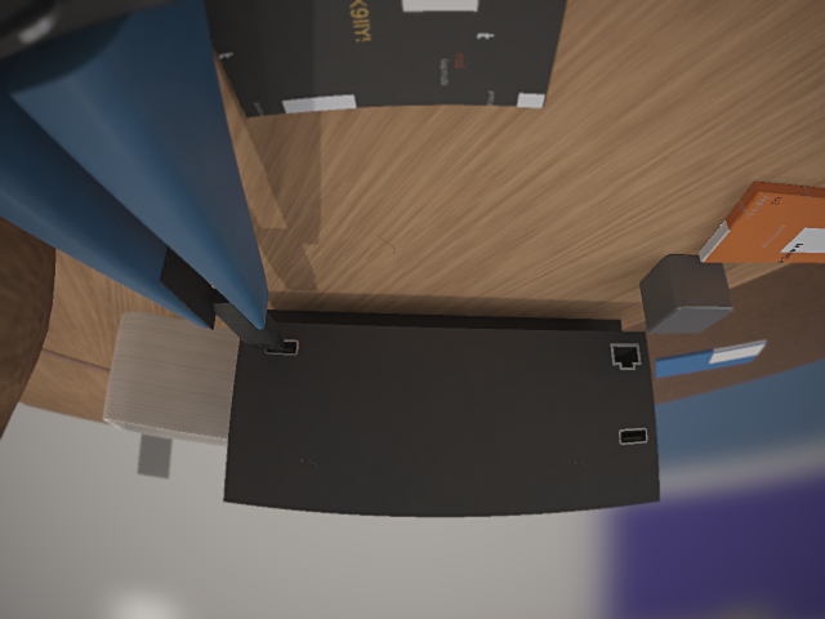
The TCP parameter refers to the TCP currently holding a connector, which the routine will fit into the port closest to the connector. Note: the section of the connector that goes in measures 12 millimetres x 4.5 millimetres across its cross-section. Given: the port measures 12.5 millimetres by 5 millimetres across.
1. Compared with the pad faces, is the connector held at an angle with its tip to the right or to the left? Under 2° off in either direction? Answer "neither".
neither

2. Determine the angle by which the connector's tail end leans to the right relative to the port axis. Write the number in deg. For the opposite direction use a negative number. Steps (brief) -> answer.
Tip at (270, 344)
10 mm back along its center line: (262, 336)
If it were straight, that would be at (263, 336)
The difference has a component of 0.4 px to the left
At about 2.46 px/mm, that's 0.4 / 2.46 = 0.2 mm
Its tail end leans asin(0.2 / 10) = 1° that way, so its tip points to the right
So: -1

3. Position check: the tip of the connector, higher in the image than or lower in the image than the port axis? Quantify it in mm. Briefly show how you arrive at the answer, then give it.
Tip at (270, 344), port at (281, 347)
Gap along the axis ≈ 3.2 mm
Pushed straight in, it lands at (272, 346)
Its miss has a component of 0.1 px toward the top of the picture
Scale that way ≈ 2.35 px/mm
Offset = 0.1 / 2.35 = 0.0 mm
So: 0.0 mm

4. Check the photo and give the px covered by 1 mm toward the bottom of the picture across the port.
2.4

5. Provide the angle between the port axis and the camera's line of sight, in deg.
22°

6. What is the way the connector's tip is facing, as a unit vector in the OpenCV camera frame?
[0.00, 0.38, 0.92]

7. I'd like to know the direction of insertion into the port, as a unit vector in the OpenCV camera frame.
[-0.01, 0.38, 0.93]
